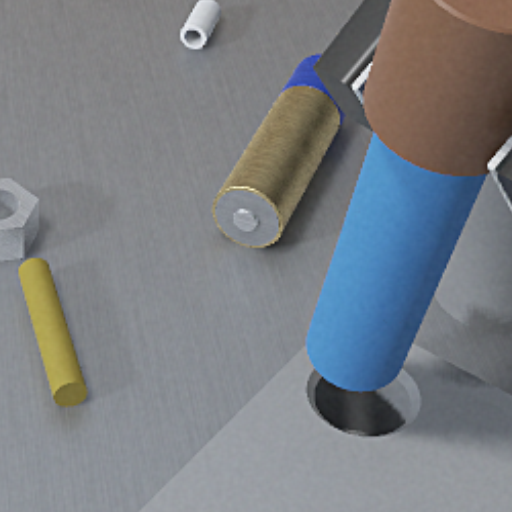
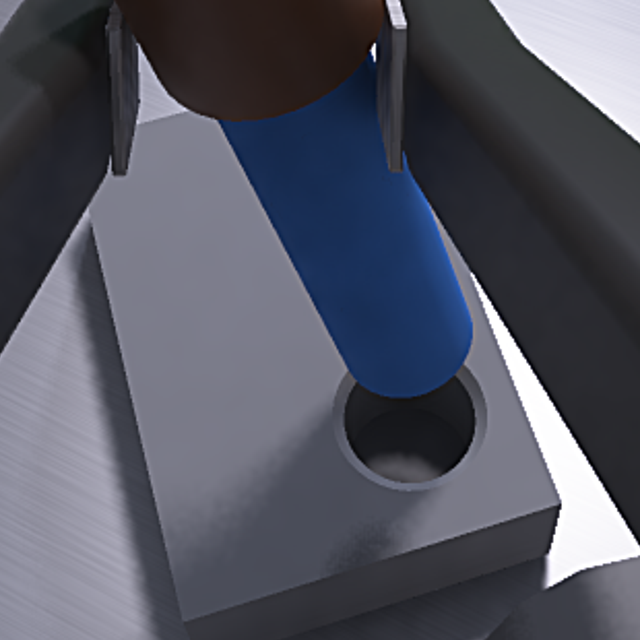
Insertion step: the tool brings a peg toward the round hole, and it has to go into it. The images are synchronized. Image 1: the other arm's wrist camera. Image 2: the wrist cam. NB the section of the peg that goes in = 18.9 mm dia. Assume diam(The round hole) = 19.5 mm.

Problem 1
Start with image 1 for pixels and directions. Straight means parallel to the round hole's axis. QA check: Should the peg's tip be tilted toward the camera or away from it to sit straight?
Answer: The tip should be tilted 12° toward the camera.
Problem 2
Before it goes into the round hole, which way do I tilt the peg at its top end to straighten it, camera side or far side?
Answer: Far side
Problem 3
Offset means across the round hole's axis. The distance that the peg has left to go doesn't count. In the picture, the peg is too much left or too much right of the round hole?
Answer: Too much left
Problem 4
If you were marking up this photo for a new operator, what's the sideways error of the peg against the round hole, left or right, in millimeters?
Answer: Left, 3.3 mm
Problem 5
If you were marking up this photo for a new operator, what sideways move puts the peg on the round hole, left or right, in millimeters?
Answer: Right, 3.3 mm
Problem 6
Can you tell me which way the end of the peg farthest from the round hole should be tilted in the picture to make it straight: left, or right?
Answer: Left
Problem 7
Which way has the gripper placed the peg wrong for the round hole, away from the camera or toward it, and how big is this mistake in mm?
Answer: Toward the camera, 3.6 mm.
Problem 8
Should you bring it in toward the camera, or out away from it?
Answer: Out away from it
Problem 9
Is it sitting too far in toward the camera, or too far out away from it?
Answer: Too far in toward the camera
